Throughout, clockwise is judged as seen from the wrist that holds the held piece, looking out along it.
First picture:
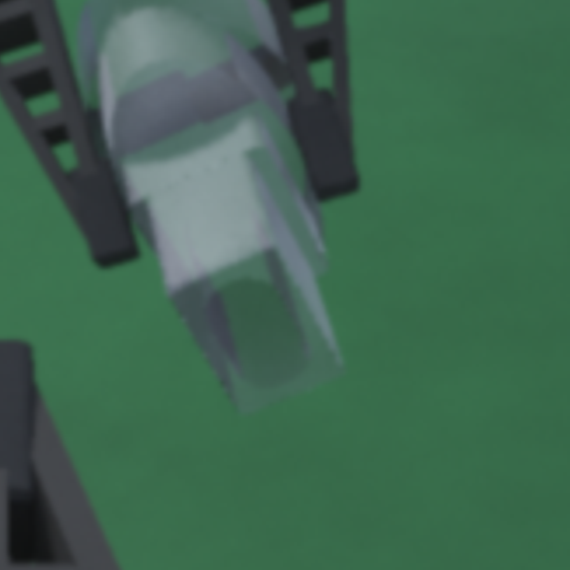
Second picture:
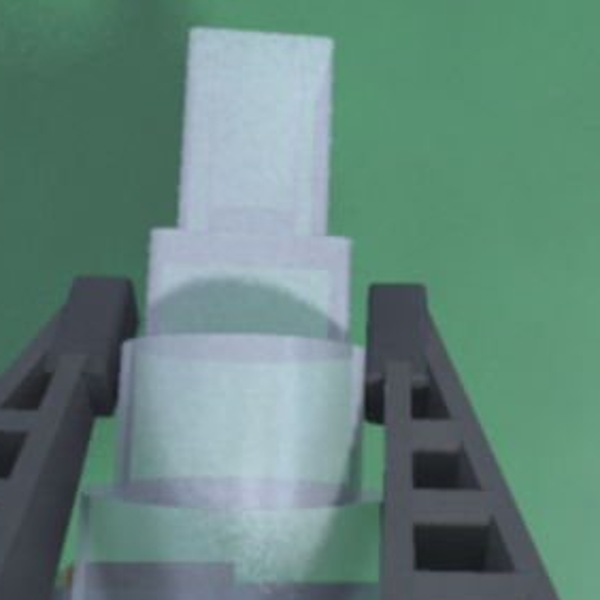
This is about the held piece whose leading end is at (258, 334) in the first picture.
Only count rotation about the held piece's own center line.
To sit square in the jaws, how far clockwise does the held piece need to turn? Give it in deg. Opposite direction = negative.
-9
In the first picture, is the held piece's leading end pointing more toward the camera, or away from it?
toward
